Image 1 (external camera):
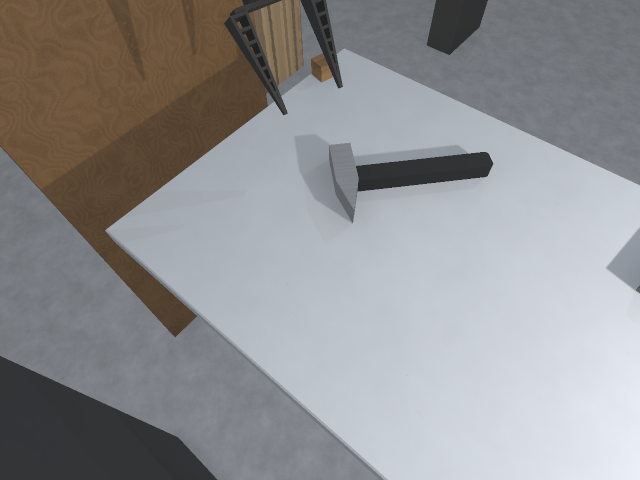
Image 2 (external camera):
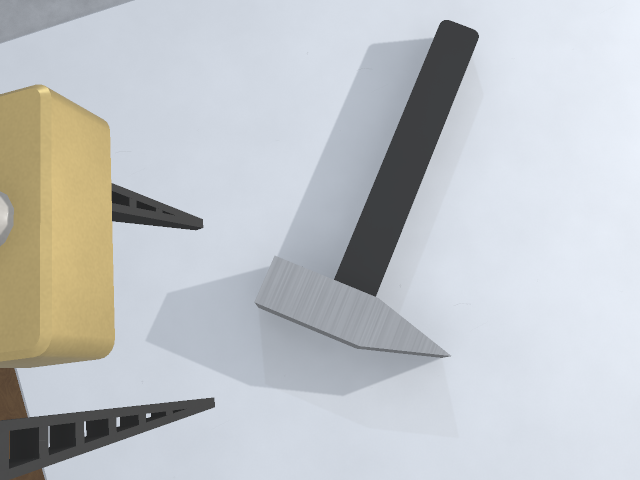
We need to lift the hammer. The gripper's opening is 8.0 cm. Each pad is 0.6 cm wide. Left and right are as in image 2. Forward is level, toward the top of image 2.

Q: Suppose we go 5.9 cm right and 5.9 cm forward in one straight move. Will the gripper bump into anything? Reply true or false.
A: false
